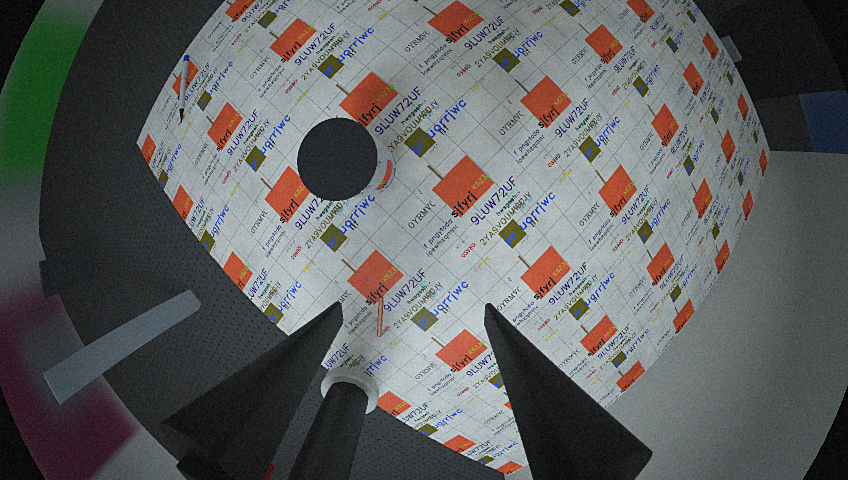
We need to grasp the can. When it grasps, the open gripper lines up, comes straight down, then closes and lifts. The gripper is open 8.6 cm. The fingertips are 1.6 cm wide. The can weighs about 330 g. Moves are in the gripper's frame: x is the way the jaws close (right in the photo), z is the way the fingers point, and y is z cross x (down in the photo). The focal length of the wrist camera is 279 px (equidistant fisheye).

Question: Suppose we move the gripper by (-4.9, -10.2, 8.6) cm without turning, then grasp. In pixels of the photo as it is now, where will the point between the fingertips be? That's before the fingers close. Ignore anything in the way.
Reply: (360, 155)

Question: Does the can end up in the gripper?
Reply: No
